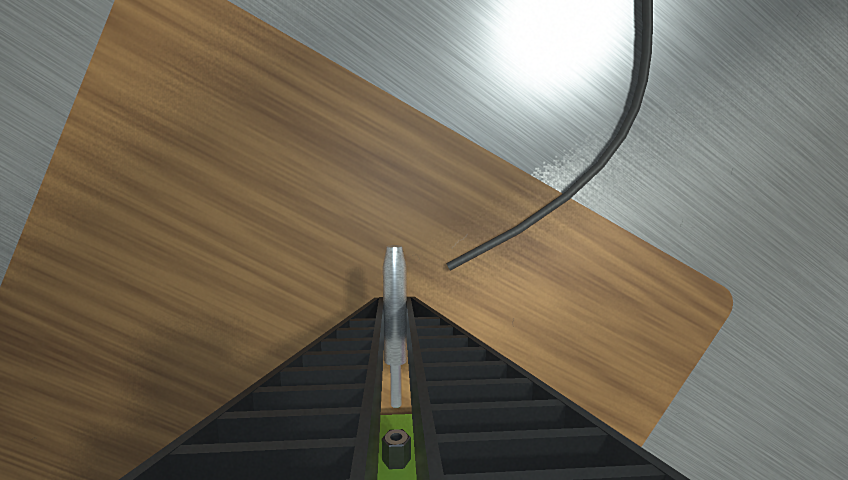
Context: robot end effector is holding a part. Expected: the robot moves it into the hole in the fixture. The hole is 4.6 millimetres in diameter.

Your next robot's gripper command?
It's lined up and straight, so guide it straight in.
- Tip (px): (396, 405)
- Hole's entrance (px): (396, 436)
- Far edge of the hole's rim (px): (396, 432)
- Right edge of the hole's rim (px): (402, 436)
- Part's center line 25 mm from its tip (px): (395, 342)
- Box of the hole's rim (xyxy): [390, 432, 402, 441]
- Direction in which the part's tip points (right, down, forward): [0.00, 0.99, 0.17]
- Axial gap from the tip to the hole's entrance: 13 mm
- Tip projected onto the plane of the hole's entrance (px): (396, 436)
